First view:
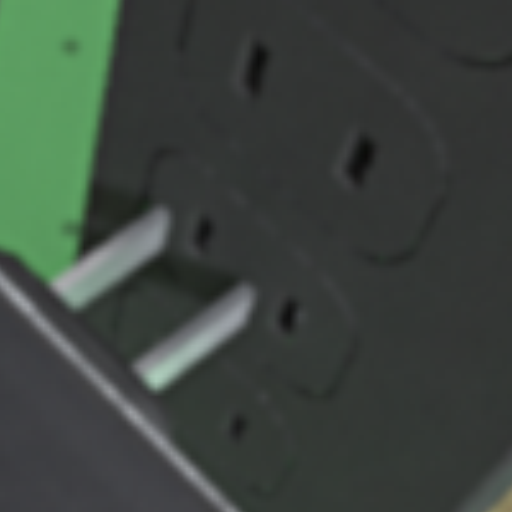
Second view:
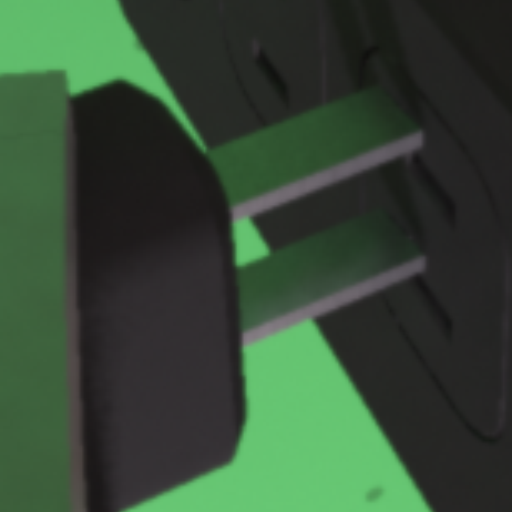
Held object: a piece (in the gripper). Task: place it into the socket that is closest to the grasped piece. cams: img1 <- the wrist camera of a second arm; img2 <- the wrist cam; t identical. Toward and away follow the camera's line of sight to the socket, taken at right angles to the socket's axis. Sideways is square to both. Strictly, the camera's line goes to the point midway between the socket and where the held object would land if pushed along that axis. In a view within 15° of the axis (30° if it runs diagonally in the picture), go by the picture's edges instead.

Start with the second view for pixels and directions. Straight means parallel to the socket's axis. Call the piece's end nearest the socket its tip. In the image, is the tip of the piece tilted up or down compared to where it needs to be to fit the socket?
up
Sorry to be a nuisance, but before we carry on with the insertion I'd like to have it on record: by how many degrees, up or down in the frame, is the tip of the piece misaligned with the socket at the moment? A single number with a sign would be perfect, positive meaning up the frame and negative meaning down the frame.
+3°
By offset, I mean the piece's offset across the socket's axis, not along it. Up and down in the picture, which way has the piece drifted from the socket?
Up
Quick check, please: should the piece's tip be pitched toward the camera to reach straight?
Yes
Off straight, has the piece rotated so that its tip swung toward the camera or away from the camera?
Away from the camera
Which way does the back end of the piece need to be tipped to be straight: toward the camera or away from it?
The back end needs to be tipped away from the camera.
